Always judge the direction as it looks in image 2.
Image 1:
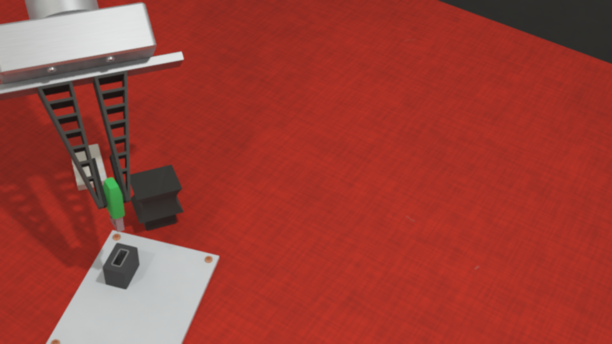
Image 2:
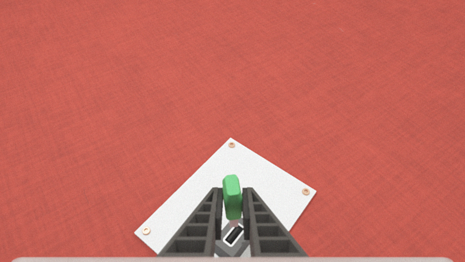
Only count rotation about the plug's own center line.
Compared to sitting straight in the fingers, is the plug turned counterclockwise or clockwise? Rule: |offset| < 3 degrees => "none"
counterclockwise
